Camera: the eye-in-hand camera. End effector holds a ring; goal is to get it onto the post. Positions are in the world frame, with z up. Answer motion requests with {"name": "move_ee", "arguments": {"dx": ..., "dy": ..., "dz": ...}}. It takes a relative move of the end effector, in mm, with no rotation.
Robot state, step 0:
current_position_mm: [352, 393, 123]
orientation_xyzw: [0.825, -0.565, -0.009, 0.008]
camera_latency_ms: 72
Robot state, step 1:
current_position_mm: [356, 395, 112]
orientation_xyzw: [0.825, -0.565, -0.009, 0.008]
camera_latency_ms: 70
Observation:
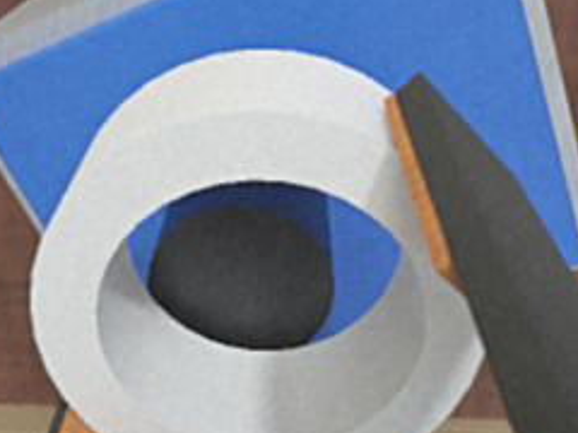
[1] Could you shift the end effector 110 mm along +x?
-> {"name": "move_ee", "arguments": {"dx": 110, "dy": 0, "dz": 0}}

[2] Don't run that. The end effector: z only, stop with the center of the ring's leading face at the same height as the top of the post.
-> {"name": "move_ee", "arguments": {"dx": 0, "dy": 0, "dz": -3}}

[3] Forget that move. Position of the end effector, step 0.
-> [352, 393, 123]
